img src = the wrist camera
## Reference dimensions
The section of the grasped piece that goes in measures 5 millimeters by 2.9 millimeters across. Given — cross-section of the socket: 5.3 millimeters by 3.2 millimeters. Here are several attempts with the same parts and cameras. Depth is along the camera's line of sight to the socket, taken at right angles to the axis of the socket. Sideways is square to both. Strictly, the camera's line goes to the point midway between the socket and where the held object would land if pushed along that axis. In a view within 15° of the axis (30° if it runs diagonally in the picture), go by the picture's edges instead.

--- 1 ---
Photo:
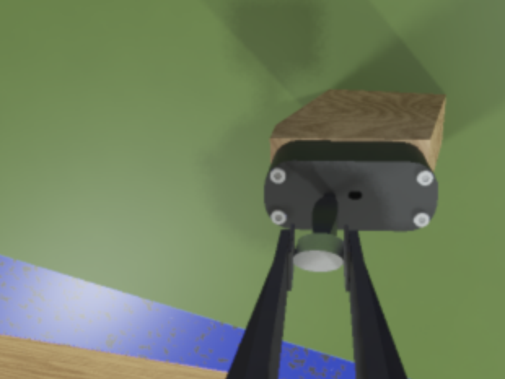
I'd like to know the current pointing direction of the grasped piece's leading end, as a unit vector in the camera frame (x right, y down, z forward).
[0.09, -0.39, 0.91]

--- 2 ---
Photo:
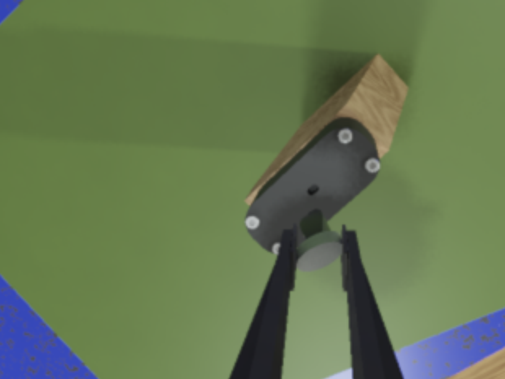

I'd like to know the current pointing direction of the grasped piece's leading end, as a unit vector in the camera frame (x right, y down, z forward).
[-0.03, -0.26, 0.97]

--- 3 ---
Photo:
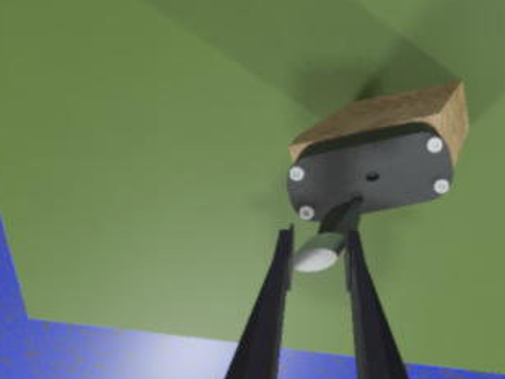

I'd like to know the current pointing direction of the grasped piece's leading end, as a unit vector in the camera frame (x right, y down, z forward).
[0.29, -0.36, 0.88]

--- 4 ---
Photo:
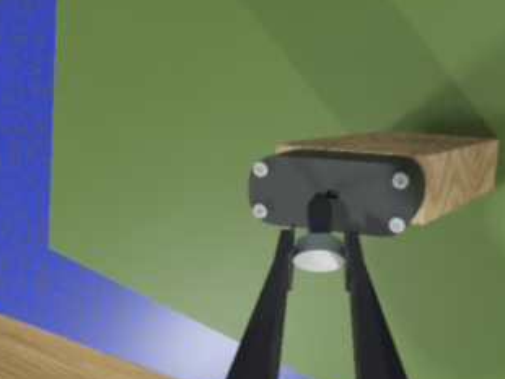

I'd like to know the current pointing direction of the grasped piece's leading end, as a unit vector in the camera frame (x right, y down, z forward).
[0.01, -0.39, 0.92]

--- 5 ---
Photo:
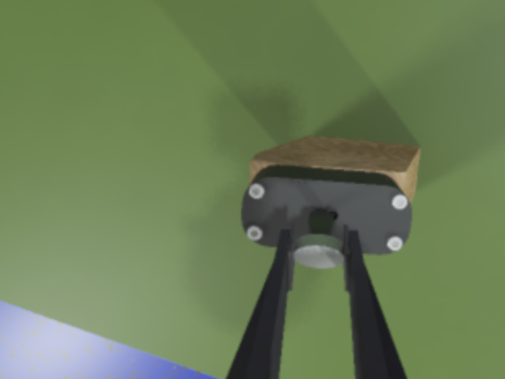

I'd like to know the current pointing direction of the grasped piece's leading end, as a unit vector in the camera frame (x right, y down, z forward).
[0.02, -0.27, 0.96]
